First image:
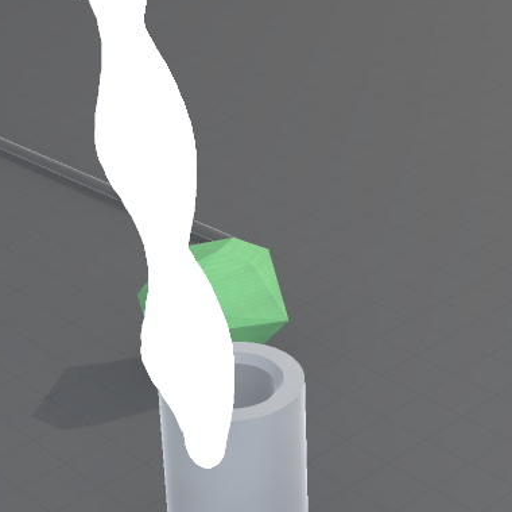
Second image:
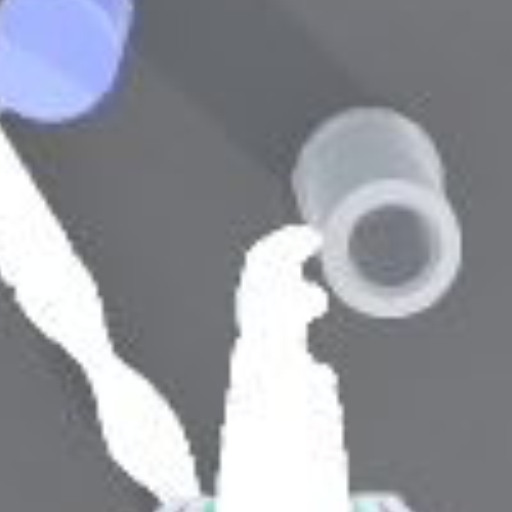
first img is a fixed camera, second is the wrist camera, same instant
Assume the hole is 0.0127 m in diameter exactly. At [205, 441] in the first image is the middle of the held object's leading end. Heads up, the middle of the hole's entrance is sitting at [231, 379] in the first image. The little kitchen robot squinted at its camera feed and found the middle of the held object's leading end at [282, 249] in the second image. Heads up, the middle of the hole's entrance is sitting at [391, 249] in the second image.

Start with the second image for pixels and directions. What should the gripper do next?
Swing the held object's back end 7° further from the camera, pivoting on its leading end. Shift the held object 16 mm to the right and 4 mm further from the camera. Then push it straight in.
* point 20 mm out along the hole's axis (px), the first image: [224, 255]
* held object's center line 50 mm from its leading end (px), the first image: [136, 98]
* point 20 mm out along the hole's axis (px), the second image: [409, 302]
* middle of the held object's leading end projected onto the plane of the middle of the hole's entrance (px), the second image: [282, 248]
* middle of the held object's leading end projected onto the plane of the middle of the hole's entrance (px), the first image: [205, 444]
